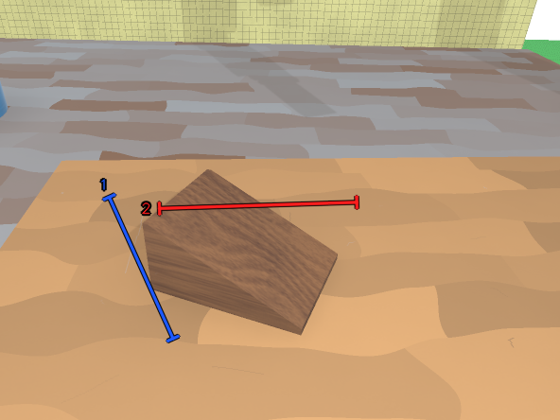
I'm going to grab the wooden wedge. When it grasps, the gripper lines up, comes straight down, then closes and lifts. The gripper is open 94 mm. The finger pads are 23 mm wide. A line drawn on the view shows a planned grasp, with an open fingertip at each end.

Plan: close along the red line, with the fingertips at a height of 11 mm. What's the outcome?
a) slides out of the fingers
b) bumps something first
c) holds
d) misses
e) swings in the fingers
a
